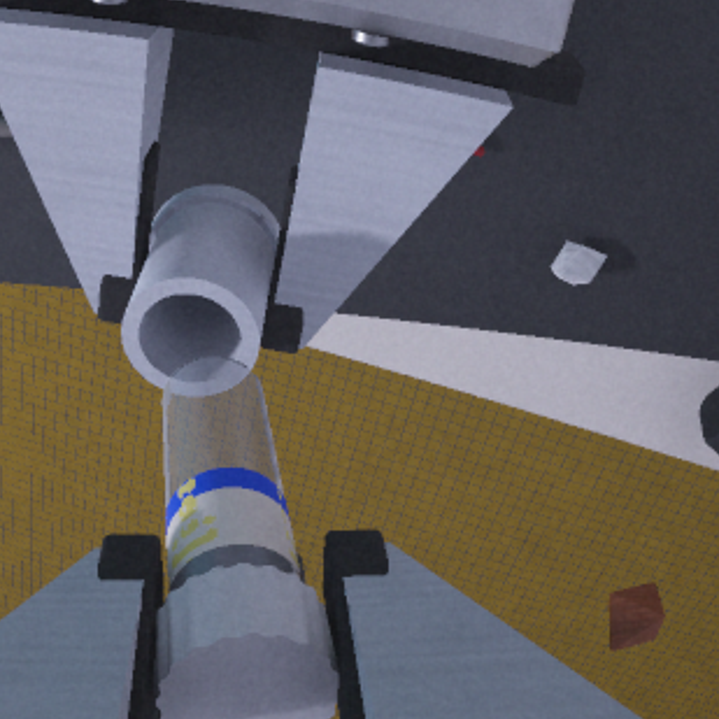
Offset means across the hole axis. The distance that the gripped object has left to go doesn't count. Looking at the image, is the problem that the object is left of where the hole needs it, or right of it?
It's right of it.
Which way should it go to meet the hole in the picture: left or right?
Left
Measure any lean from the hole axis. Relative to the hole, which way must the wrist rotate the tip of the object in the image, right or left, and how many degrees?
Right, 9 degrees
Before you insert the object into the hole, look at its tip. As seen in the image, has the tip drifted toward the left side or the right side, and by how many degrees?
The left side, 9 degrees
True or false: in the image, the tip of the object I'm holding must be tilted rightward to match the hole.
True
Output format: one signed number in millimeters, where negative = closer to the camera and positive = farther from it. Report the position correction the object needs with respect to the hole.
-2.6
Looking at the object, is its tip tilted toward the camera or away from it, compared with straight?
away
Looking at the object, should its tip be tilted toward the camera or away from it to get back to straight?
toward
